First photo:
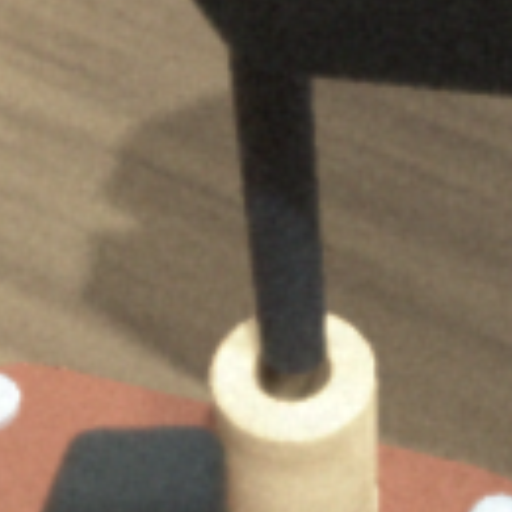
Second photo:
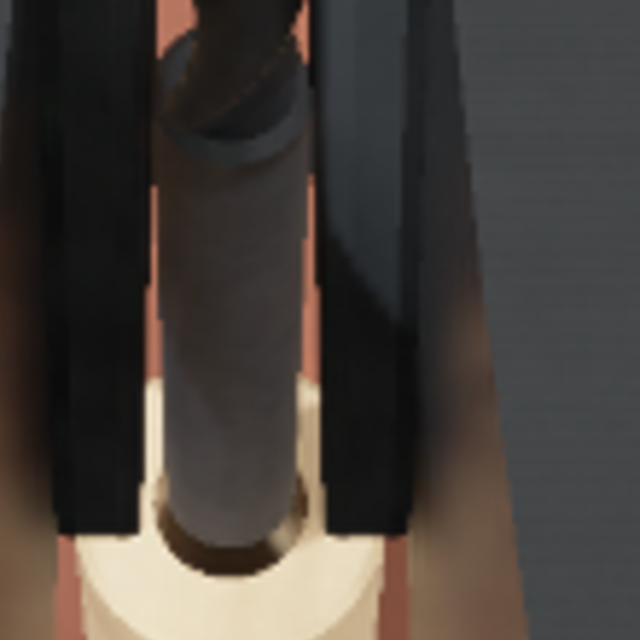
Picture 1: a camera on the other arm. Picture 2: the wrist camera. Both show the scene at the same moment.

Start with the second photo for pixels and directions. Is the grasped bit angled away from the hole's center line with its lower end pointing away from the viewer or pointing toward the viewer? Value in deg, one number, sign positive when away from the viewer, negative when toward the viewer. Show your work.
If it were straight, the grasped bit would be seen about 20° from end-on
It's seen about 21° from end-on
Its top leans 21 - 20 = 1° away from the viewer, so its lower end points toward the viewer
=> -1
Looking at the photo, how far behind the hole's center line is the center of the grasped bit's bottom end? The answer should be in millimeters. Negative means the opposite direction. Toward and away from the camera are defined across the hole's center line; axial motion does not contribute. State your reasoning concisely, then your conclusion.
The second photo: lower end at (230, 489), hole at (230, 503)
The first photo: lower end at (294, 351), hole at (292, 369)
Let g be the gap along the axis, d the offset away from the second photo's camera, and s the offset to the right in the second photo
s ≈ 0.0 mm
In the second photo it looks 0.5 mm out along the axis: 0.34 g + 0.94 d = 0.5
In the first photo it looks 1.2 mm out along the axis: 0.59 g + 0.17 d + 0.79 s = 1.2
Solving: g = 2.1 mm, d = -0.2 mm
=> -0.2
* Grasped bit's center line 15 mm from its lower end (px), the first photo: (282, 208)
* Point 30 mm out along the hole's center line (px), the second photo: (229, 150)
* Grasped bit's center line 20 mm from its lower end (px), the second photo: (231, 260)
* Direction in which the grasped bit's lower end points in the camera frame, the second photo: [0.00, 0.54, 0.84]
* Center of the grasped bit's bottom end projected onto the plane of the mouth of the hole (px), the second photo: (230, 509)
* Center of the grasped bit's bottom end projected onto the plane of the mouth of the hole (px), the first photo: (295, 369)
